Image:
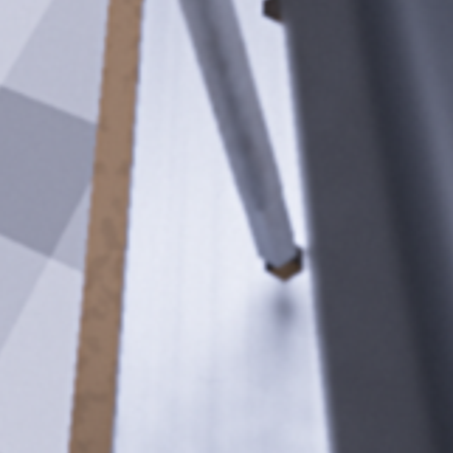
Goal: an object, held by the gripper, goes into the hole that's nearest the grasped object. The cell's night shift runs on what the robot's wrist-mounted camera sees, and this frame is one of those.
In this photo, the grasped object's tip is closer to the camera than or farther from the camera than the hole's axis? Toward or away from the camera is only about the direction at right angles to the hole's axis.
closer
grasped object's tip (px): (276, 246)
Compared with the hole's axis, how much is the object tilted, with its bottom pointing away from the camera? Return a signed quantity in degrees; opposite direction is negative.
0
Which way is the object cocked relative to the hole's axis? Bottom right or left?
right
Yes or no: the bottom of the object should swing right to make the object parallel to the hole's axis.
no
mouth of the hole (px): (284, 259)
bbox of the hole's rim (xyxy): [263, 237, 305, 282]
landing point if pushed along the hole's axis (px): (284, 282)
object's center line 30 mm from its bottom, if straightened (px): (236, 54)
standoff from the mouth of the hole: 6.6 mm
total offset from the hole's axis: 2.2 mm
